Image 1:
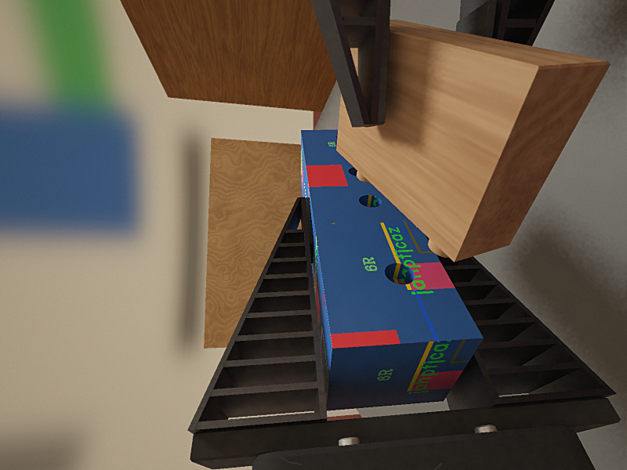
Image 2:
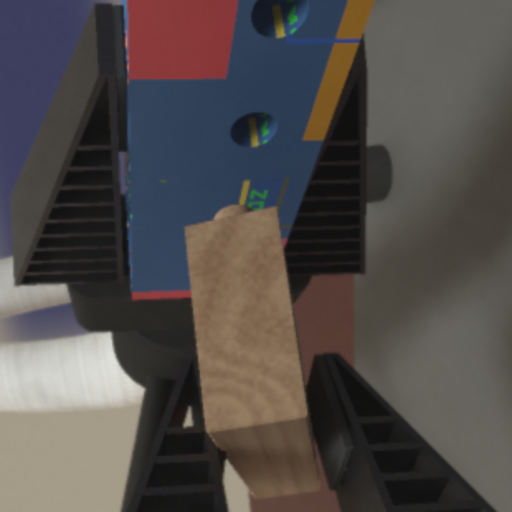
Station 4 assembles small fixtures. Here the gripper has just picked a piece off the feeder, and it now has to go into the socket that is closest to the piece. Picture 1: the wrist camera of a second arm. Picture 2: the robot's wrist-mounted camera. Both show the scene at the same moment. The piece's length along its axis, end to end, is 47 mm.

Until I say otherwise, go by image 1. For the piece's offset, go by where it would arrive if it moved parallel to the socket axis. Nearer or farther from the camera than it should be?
nearer

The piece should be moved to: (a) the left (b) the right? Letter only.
a

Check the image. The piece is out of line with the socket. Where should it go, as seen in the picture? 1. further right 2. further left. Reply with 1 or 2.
2

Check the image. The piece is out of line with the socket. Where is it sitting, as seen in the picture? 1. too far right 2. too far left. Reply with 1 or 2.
1

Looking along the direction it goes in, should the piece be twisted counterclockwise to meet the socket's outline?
No.

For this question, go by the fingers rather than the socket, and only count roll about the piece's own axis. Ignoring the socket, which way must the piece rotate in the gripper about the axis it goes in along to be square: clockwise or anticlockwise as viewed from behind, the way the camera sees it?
clockwise

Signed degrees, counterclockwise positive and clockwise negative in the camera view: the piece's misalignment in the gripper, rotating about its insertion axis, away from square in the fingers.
17°
